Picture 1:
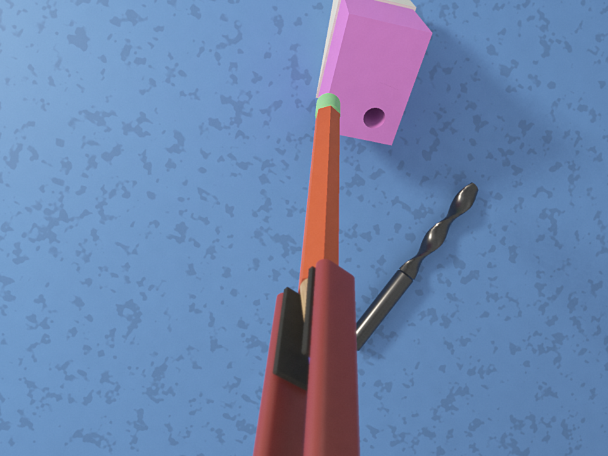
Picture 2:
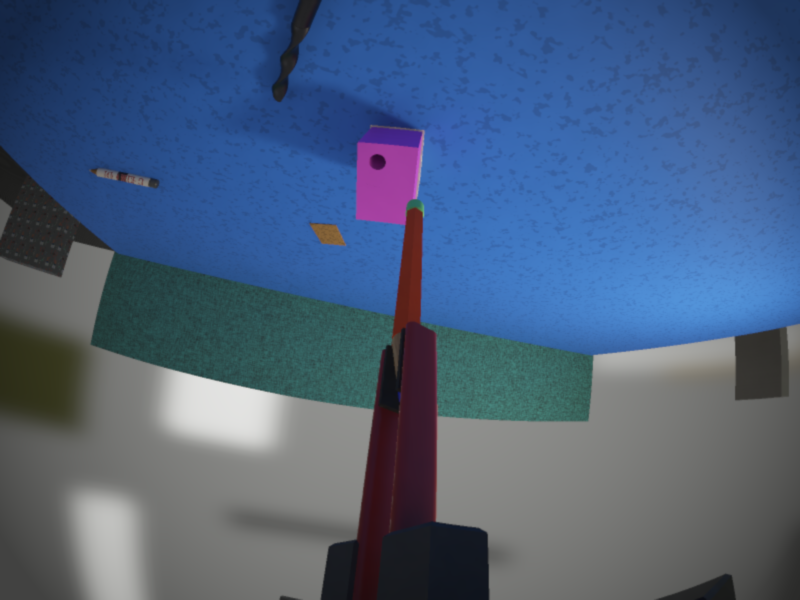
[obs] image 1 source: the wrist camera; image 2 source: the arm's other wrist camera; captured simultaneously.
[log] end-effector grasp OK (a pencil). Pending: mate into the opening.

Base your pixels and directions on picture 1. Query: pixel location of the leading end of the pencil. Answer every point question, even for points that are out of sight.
(328,103)
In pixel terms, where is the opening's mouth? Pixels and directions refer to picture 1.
(374,118)
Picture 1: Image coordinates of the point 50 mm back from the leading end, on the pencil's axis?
(324,177)
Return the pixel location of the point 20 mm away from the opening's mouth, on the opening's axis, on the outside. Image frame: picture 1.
(379,138)
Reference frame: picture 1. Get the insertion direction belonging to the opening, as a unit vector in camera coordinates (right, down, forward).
[0.01, -0.61, 0.80]
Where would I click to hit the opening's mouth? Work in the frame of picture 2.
(377,162)
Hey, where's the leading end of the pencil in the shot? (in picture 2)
(415,206)
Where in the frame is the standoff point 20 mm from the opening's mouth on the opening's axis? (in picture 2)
(370,174)
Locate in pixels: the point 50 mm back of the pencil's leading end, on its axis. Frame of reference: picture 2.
(411,258)
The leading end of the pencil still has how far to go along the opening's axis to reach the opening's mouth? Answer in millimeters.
26.3 mm
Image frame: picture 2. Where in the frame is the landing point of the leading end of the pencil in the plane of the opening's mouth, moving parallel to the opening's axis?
(418,186)
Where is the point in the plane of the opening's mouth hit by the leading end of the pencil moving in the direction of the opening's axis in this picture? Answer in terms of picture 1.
(326,78)
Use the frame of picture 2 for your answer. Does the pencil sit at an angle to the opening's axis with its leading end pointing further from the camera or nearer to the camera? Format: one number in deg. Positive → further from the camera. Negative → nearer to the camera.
3
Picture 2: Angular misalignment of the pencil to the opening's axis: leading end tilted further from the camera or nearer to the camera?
further
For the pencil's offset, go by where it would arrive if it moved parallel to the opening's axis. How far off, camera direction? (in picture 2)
6.2 mm too far from the camera.
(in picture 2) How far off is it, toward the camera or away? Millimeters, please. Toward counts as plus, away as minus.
-6.2 mm
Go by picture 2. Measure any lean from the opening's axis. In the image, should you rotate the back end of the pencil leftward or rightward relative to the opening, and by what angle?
Leftward, 2°
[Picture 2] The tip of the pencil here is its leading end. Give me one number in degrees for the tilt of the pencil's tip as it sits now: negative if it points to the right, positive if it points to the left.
+2°
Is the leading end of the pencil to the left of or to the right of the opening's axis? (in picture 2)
right
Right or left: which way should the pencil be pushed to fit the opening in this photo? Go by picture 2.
It should be pushed to the left.
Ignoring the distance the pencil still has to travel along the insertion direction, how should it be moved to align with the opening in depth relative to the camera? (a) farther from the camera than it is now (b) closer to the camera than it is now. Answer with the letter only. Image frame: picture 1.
a
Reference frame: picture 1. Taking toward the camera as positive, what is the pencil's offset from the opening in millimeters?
21.7 mm
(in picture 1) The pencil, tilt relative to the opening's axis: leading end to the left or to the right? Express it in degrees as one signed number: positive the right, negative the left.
3
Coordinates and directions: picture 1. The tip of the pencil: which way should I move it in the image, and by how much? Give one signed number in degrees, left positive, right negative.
3°
